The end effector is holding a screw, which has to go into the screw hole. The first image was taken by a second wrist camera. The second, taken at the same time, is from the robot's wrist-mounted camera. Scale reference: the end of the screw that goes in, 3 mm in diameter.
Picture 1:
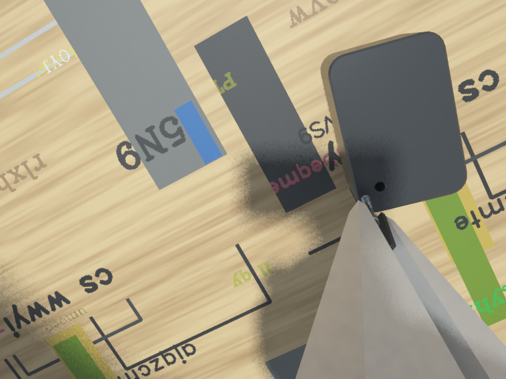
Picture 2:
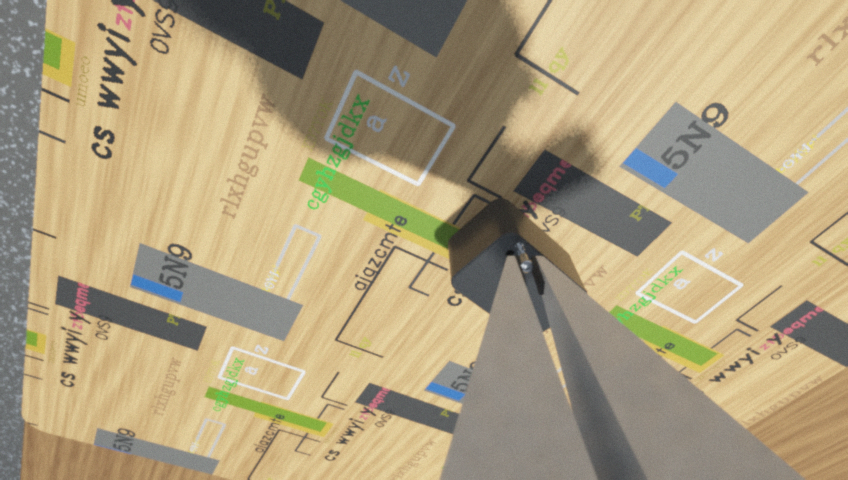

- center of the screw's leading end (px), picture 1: [365, 198]
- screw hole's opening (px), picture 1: [380, 187]
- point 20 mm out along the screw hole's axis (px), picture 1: [393, 205]
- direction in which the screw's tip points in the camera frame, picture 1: [0.09, -0.42, 0.90]
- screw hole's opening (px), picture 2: [510, 253]
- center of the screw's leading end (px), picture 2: [519, 245]
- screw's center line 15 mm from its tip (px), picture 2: [525, 263]
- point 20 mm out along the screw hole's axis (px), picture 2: [519, 285]
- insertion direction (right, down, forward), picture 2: [0.00, -0.56, 0.83]
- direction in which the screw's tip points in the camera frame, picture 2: [0.05, -0.42, 0.91]
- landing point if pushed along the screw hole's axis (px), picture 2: [518, 242]
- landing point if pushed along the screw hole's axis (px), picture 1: [364, 196]
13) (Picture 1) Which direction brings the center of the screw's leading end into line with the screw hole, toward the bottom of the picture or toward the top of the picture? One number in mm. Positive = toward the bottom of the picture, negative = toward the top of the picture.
-3.4
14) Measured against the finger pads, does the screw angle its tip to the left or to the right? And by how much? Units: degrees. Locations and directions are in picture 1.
Unclear from this view: somewhere between 22.0 deg left and 7.0 deg right. A closer look or another angle would help.
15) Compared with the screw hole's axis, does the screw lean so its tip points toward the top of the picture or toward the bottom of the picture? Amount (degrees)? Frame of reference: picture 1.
Can't tell exactly from this view: somewhere between 34.0 deg up and 5.0 deg up. A closer look or another angle would help.
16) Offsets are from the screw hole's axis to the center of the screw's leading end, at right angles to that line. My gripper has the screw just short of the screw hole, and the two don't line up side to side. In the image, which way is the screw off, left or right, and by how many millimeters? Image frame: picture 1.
Left, 5.2 mm
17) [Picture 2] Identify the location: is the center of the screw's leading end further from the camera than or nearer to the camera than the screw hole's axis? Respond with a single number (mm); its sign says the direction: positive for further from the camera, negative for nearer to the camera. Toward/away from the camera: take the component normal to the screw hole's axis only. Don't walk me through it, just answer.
-4.5
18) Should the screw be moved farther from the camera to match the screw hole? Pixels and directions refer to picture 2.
Yes
